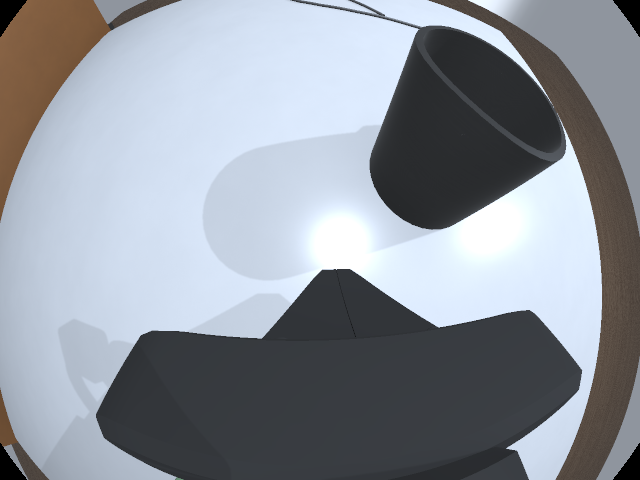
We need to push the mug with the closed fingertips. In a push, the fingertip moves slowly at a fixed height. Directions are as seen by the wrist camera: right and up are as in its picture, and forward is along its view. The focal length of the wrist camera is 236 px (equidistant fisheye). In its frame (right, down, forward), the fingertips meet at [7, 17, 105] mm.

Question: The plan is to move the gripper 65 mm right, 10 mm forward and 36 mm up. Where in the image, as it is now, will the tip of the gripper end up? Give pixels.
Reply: [451, 205]

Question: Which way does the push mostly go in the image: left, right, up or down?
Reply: right

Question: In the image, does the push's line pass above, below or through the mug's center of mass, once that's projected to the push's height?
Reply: Below it

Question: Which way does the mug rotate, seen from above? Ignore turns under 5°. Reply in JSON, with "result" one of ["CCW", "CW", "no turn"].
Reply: {"result": "CCW"}

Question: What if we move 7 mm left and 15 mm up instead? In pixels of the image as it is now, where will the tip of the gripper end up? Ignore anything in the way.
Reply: [320, 244]
